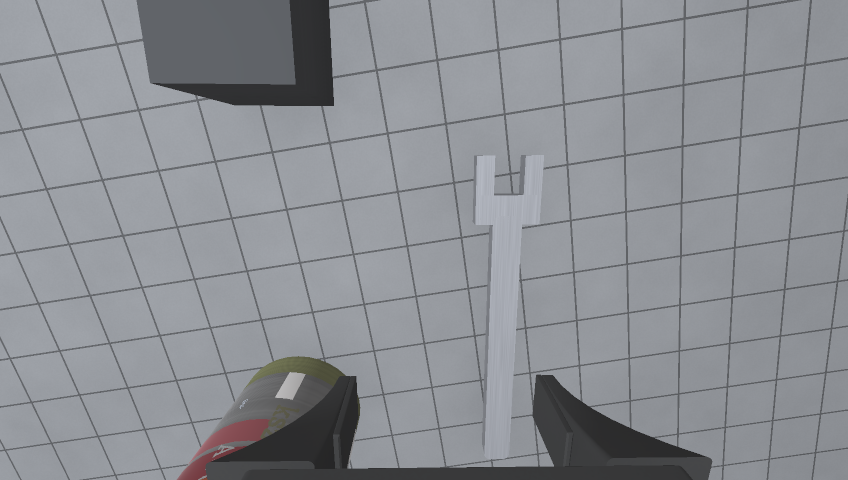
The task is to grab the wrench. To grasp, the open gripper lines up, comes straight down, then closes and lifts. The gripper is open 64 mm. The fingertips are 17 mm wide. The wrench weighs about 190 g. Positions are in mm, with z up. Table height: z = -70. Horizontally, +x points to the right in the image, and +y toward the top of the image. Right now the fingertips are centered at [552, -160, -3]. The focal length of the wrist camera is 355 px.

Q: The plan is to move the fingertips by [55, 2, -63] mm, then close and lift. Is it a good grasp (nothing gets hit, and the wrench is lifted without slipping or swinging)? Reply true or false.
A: true

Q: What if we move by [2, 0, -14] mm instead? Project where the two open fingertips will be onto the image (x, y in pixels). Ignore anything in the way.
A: [369, 372] and [528, 371]

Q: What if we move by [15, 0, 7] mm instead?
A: [398, 408] and [582, 407]
